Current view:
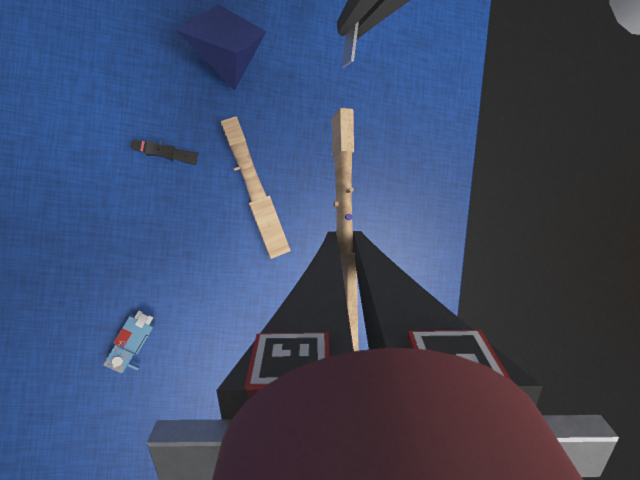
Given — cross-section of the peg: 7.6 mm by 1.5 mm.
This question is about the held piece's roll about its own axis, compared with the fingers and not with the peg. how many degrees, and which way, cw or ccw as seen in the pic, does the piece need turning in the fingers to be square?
16.6° ccw
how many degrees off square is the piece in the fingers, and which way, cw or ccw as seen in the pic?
16.6° cw
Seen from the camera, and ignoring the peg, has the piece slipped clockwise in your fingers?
Yes
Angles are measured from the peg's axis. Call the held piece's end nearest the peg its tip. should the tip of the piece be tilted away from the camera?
yes
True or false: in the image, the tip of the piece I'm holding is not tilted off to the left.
False
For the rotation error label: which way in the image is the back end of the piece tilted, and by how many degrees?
Right, 8.2°
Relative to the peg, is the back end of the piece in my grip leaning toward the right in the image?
Yes
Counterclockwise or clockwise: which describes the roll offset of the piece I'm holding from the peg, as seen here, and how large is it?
Counterclockwise, 14.2°.
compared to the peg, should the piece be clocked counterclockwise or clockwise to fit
clockwise
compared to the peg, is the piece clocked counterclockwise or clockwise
counterclockwise
